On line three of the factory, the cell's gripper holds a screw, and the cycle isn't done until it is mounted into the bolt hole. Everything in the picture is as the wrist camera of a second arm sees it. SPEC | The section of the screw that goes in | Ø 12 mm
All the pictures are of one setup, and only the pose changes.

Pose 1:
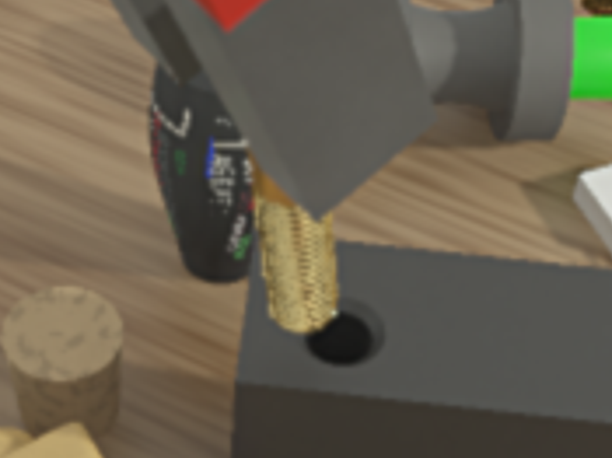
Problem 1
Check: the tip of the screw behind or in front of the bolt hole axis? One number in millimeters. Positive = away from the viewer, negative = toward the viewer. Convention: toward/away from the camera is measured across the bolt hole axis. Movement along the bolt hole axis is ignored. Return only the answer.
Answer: -6

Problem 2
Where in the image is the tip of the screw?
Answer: (303, 303)

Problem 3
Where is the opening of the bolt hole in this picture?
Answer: (339, 331)

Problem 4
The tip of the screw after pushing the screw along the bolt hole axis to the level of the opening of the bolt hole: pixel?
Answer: (297, 353)

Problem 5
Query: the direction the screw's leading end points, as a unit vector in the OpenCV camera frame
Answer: [0.09, 0.43, 0.90]

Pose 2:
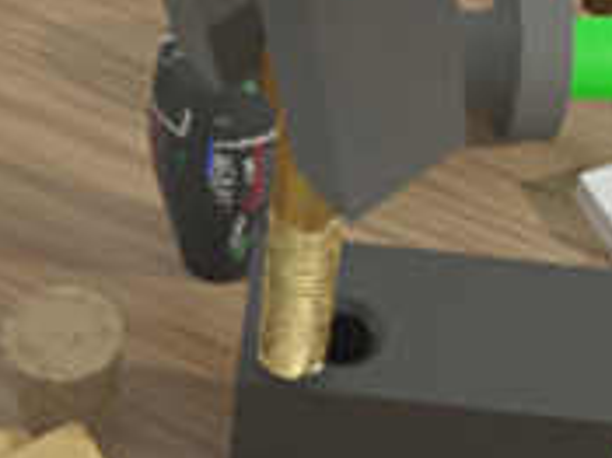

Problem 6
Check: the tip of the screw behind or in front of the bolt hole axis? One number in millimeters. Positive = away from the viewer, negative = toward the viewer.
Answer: -7

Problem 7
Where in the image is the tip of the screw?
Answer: (291, 353)

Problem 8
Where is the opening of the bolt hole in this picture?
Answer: (339, 331)

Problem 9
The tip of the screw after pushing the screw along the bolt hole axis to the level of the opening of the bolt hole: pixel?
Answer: (291, 356)

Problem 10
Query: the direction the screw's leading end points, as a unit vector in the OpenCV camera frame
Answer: [-0.04, 0.57, 0.82]

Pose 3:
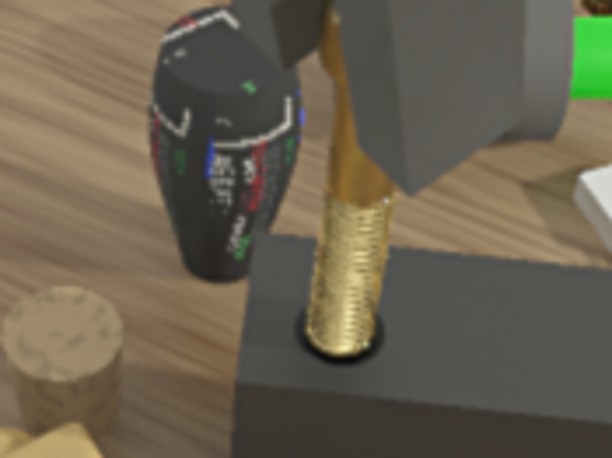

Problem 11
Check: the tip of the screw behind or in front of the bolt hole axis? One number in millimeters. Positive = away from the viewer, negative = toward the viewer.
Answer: 0

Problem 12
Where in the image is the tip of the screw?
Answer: (339, 330)

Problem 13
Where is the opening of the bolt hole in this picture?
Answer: (339, 331)

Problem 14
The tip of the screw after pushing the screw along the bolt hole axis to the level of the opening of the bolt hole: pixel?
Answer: (339, 331)

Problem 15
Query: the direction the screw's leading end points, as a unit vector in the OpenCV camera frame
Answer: [-0.04, 0.57, 0.82]

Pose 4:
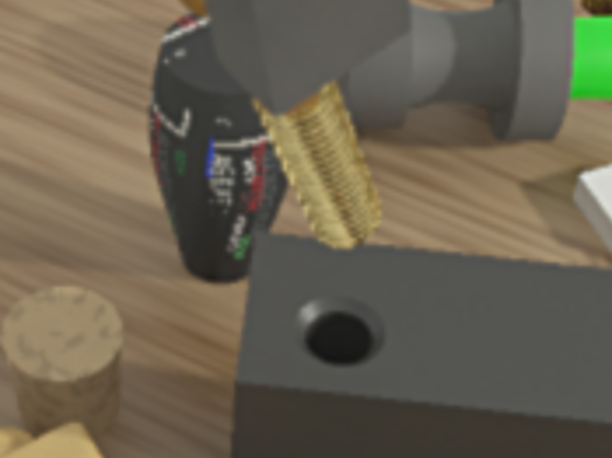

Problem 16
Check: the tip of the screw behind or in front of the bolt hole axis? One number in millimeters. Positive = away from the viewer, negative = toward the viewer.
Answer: -1

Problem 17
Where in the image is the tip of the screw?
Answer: (347, 218)

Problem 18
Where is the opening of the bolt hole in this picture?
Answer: (339, 331)

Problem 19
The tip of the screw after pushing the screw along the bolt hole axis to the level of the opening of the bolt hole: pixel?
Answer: (331, 334)

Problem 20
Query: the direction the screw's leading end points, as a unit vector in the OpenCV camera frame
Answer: [0.27, 0.37, 0.89]

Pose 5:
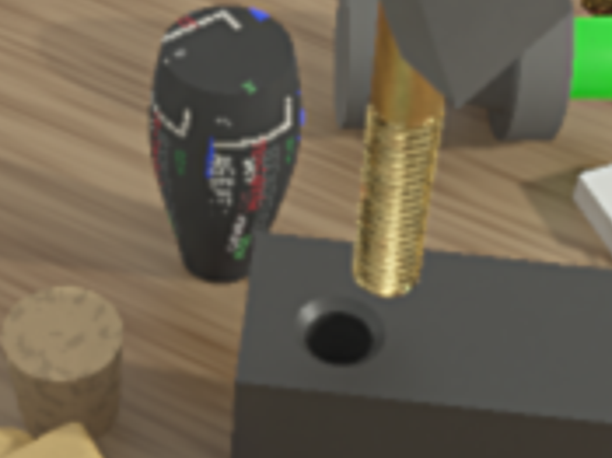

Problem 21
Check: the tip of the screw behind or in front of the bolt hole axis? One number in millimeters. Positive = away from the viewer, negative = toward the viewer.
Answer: 4

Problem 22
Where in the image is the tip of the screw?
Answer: (386, 273)

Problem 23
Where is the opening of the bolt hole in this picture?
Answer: (339, 331)

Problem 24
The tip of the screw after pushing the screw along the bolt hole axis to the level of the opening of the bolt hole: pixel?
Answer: (377, 321)

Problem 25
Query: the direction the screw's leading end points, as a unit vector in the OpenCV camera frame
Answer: [-0.01, 0.61, 0.79]

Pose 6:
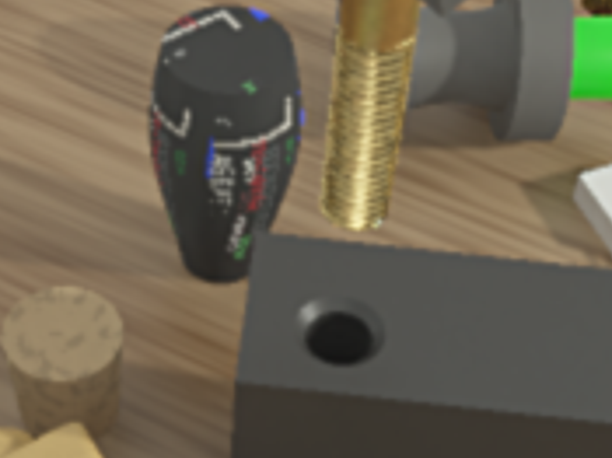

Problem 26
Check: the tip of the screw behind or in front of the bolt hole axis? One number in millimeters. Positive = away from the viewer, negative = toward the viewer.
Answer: 4

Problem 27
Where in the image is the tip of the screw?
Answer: (354, 207)

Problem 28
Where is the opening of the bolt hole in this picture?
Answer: (339, 331)

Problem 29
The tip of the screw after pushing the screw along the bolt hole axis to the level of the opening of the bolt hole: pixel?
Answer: (339, 314)

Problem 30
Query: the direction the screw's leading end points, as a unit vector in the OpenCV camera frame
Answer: [-0.03, 0.57, 0.82]

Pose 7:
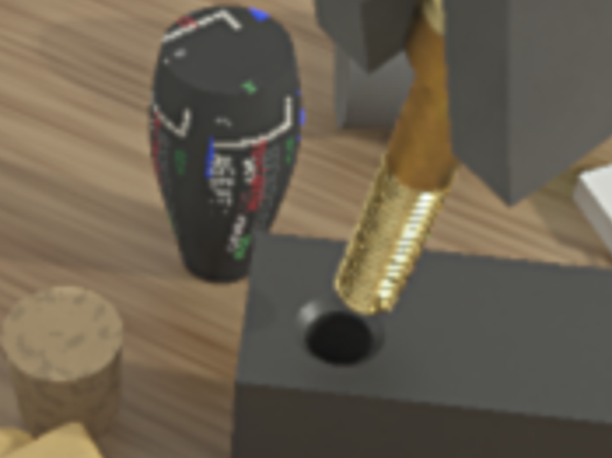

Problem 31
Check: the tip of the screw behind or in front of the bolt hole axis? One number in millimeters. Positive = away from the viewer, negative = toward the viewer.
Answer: 3

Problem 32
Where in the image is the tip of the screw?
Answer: (367, 286)

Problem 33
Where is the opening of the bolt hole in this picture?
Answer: (339, 331)

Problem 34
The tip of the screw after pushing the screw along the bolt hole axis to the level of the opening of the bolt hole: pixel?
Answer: (361, 322)

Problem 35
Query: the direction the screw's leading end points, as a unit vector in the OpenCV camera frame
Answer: [-0.14, 0.41, 0.90]

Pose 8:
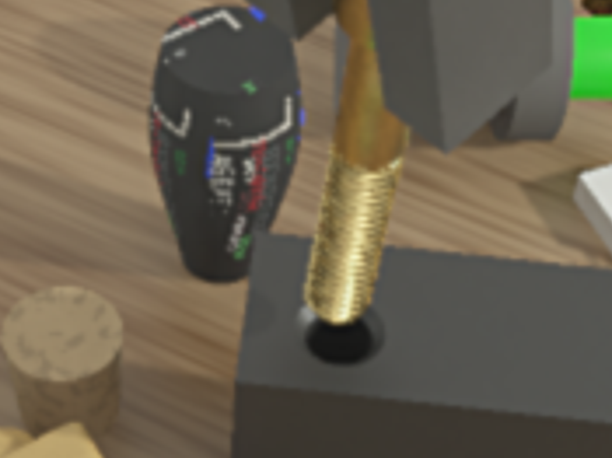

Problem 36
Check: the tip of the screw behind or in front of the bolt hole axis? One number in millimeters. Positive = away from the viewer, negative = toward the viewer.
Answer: 2

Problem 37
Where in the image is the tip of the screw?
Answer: (337, 298)

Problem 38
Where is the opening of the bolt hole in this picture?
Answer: (339, 331)

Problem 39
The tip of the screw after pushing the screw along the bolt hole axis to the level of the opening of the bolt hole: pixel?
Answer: (333, 323)

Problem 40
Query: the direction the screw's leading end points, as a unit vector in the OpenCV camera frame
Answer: [-0.08, 0.56, 0.83]
